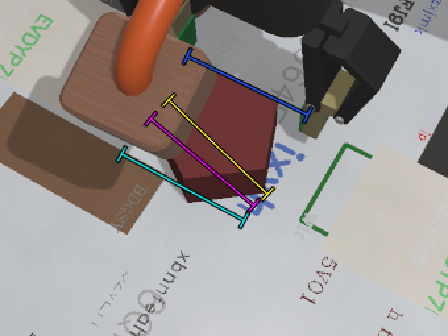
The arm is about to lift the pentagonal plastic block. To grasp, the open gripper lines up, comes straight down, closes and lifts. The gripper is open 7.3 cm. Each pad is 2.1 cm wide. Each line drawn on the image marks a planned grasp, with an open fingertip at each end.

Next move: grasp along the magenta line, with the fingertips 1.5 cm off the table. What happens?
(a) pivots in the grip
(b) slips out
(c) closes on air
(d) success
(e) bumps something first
d
